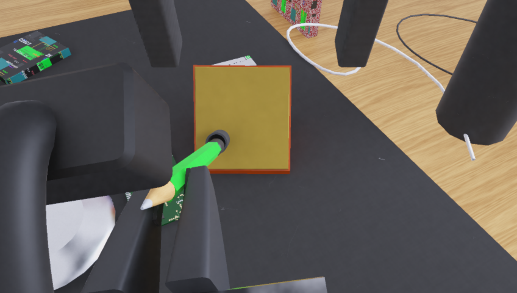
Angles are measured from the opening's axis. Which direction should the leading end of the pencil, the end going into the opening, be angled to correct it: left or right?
left
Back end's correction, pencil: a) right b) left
a
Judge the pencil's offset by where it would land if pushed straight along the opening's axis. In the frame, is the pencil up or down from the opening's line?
It's up from the line in the frame.
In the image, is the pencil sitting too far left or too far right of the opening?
Right
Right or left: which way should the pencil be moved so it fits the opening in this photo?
left
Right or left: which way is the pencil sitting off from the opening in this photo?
right
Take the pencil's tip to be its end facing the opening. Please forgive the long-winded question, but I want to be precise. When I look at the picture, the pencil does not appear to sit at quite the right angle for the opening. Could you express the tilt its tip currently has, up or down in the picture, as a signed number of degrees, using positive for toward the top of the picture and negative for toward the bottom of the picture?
+2.7°
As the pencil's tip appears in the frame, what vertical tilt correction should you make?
Tip tilted down
